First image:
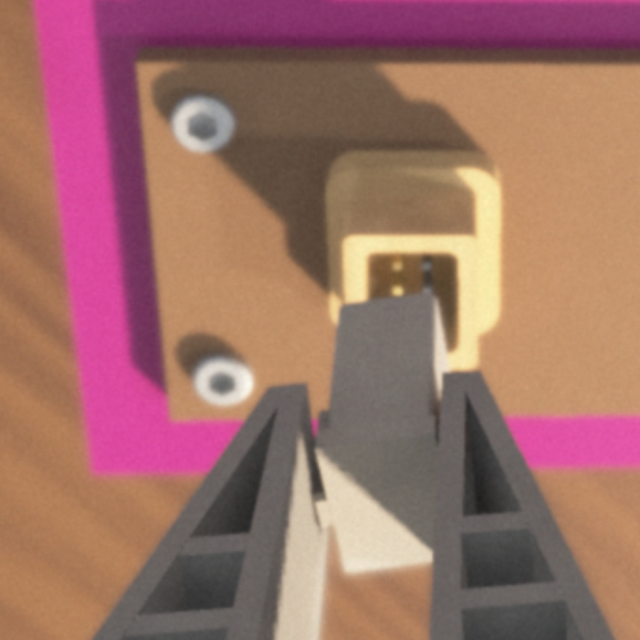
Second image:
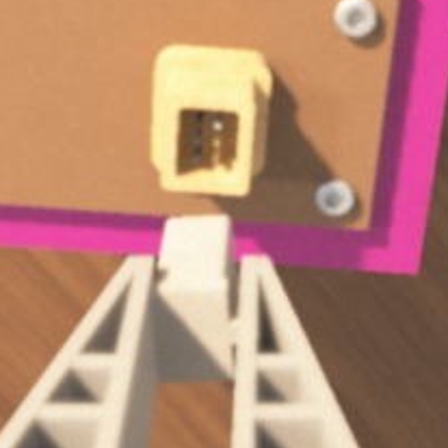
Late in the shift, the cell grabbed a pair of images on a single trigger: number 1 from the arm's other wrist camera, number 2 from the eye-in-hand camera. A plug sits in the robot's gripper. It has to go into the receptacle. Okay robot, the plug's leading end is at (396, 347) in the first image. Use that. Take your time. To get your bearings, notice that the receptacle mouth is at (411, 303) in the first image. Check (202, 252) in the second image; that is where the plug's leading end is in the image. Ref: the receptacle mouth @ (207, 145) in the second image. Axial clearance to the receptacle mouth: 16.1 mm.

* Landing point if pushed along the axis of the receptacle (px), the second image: (209, 189)
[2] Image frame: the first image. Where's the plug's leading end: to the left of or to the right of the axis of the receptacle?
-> Left
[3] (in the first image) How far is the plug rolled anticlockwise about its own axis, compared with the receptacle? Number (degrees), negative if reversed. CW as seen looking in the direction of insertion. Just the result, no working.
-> 8
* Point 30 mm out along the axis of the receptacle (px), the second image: (191, 268)
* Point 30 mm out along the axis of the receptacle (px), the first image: (400, 528)
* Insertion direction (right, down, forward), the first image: [-0.08, -0.47, 0.88]
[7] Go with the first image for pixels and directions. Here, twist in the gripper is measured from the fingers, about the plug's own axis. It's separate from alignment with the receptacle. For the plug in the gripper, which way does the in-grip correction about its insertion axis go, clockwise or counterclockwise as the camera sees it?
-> clockwise
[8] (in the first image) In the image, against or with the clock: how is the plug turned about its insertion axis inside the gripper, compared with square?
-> against the clock
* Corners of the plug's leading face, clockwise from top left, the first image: (336, 301), (435, 289), (454, 391), (358, 403)
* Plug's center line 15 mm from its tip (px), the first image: (390, 474)
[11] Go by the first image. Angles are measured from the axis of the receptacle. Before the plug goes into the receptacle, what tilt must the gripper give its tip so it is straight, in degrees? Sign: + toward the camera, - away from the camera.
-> -2°
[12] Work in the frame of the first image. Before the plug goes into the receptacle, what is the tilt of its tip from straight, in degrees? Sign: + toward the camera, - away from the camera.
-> +2°
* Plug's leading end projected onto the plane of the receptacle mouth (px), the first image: (403, 240)
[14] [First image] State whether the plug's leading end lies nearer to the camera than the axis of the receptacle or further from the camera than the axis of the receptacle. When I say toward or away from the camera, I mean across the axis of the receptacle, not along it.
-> Nearer
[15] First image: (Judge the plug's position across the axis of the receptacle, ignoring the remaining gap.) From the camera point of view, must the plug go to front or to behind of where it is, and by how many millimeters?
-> To behind, 6 mm
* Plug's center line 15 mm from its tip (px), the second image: (193, 320)
